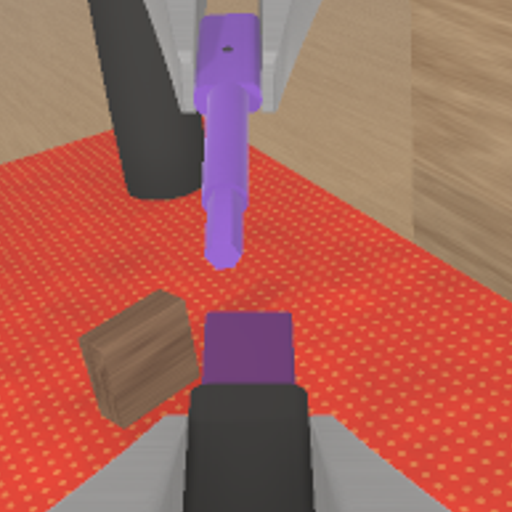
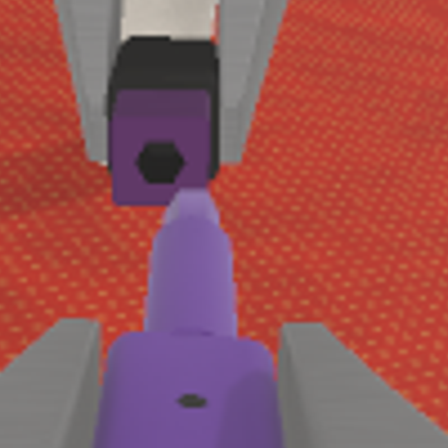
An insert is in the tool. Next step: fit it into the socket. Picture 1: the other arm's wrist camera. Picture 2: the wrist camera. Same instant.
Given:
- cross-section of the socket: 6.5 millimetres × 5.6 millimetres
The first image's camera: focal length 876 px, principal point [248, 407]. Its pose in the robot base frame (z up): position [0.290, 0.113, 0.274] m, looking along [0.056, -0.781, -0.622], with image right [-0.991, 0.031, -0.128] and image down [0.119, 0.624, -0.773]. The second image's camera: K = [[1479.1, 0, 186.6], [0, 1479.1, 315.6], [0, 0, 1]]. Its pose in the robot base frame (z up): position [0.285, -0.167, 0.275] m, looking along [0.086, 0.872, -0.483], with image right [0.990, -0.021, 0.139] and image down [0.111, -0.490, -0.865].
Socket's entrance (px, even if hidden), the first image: [248, 339]
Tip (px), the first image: [223, 256]
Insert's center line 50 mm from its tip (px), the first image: [227, 98]
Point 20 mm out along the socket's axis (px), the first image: [248, 256]
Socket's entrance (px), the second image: [160, 162]
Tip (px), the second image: [192, 212]
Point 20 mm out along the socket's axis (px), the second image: [155, 208]
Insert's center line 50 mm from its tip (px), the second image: [189, 374]
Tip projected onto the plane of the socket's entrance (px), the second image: [193, 165]
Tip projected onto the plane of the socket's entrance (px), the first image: [220, 341]
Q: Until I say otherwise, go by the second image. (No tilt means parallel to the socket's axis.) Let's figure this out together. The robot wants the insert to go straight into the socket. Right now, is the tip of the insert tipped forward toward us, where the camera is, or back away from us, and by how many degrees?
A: Back away from us, 2 degrees.
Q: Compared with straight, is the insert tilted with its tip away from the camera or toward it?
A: It's tilted with its tip away from the camera.
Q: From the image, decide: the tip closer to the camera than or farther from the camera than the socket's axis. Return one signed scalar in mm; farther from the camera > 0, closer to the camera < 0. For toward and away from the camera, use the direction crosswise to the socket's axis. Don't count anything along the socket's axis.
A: +0.1
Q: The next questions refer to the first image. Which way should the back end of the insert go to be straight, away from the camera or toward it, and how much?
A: Away from the camera, 2 degrees.
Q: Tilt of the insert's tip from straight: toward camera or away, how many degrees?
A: Away, 2°
